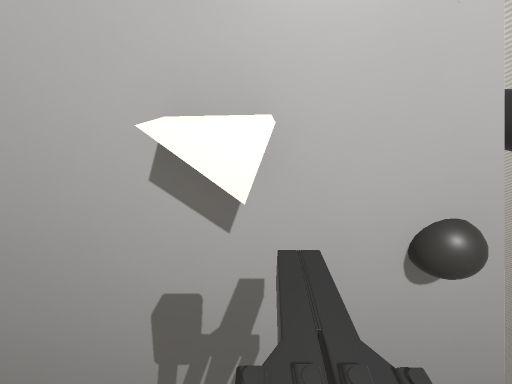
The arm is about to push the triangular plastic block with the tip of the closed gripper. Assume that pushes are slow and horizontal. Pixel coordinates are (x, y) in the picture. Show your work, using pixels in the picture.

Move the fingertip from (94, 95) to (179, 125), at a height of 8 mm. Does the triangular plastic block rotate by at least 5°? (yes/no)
Center of mass: (224, 145)
The line of the push goes through the center of mass.
That leaves almost no lever to turn it.
Answer: no
